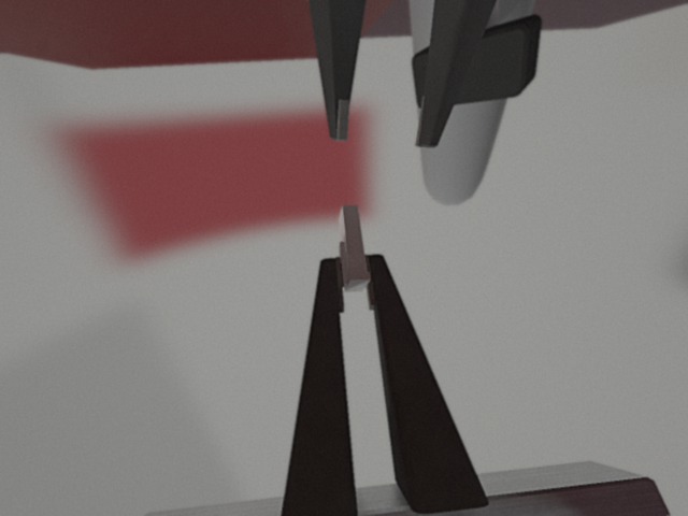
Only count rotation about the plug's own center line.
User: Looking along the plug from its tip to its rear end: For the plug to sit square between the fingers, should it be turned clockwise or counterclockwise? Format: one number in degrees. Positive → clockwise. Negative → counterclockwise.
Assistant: 10

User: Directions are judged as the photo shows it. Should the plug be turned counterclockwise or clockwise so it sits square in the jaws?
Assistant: counterclockwise

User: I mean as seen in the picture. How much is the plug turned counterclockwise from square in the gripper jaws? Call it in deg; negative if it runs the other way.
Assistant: -10

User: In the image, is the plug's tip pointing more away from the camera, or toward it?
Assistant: away

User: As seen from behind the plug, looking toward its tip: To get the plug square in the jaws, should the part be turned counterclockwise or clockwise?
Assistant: counterclockwise
